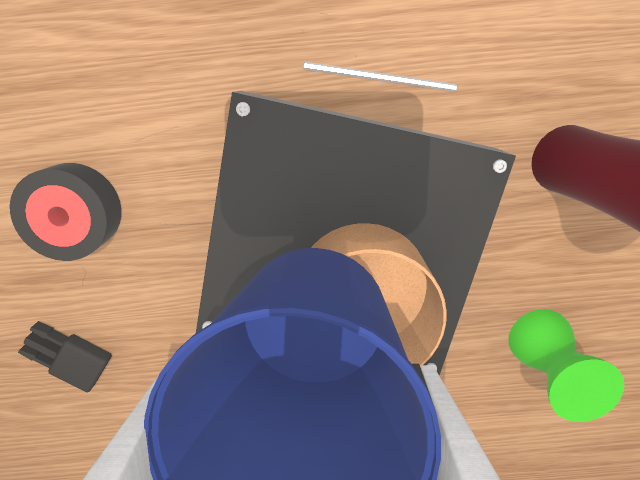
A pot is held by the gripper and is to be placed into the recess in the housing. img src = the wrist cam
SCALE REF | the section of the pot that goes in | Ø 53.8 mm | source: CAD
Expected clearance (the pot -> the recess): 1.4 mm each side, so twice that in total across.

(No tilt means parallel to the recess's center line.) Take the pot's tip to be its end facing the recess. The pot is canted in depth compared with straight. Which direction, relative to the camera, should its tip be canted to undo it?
Toward the camera
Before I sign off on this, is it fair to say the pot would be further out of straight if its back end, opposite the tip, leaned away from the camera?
No
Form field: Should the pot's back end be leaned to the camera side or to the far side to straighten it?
The back end should be leaned 6.4° to the far side.
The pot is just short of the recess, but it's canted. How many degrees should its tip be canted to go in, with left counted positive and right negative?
+3.0°
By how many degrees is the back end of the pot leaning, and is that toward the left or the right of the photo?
3.0°, toward the left.
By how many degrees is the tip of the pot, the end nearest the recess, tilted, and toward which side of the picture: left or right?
3.0° to the right
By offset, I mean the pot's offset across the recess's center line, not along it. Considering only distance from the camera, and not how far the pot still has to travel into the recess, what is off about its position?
It is too close to the camera
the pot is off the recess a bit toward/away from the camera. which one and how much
toward, 7 mm
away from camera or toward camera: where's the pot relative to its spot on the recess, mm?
toward camera, 7 mm
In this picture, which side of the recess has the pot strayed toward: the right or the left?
It has strayed toward the left.
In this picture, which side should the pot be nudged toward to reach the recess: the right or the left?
It should be nudged toward the right.
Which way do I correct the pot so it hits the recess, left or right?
right
